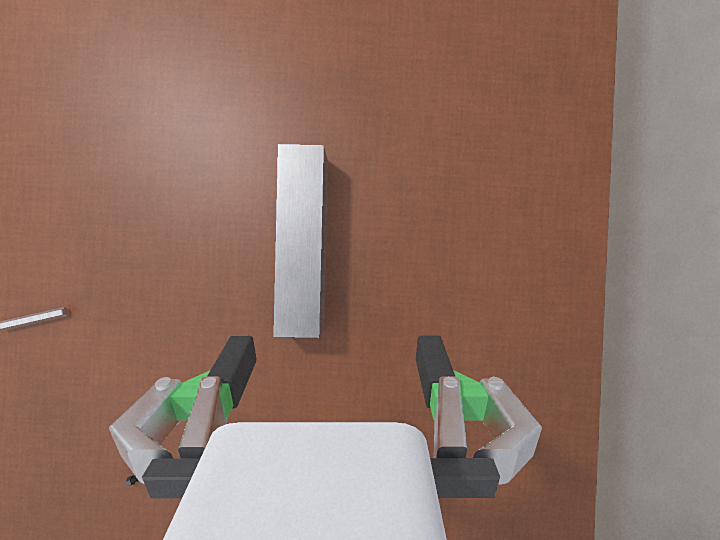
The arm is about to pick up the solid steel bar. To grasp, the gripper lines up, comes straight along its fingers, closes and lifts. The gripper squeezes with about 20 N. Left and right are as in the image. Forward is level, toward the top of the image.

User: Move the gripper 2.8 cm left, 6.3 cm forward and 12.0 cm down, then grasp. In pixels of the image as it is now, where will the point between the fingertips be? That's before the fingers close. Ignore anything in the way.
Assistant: (310, 231)

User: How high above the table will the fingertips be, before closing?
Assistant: 0.5 cm

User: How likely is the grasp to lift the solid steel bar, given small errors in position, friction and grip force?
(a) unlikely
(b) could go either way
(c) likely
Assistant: c

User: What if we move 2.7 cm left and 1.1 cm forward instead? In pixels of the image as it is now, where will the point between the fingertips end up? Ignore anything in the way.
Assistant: (272, 322)

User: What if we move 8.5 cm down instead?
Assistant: (344, 319)

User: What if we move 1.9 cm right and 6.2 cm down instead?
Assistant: (374, 325)

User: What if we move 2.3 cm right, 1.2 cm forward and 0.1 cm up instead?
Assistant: (392, 321)
